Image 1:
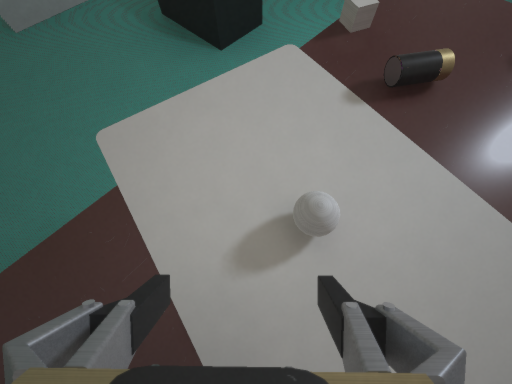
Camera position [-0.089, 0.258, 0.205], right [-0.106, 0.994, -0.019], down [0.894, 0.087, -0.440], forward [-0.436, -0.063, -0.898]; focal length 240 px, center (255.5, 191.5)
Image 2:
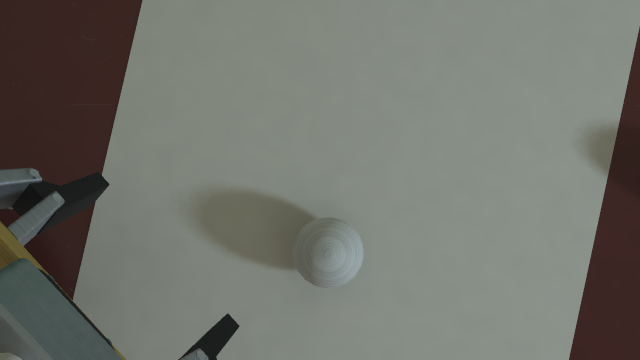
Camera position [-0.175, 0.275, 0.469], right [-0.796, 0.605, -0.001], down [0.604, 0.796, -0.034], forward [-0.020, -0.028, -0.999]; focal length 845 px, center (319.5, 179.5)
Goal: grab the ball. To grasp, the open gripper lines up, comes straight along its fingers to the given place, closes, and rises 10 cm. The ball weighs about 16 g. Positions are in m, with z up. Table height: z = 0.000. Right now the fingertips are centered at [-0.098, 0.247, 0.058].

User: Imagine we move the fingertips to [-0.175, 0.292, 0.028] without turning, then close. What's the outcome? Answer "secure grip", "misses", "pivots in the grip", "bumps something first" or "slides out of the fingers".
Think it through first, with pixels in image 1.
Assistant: Open fingertips: [261, 196] and [365, 196]
Their height above the table: 0.028 m
Way in: clear.
The fingers overlap it by 0.015 m from their tips.
Width at the pads: 0.034 m
Once gripped, the pads press on it about 20° from head-on.
Weight: about 16 g
Center of mass: [316, 213]
The pads can hold that.
Answer: secure grip

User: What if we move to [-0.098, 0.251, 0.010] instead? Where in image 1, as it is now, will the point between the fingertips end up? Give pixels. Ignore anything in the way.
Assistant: [252, 295]

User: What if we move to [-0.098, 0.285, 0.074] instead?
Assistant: [318, 295]
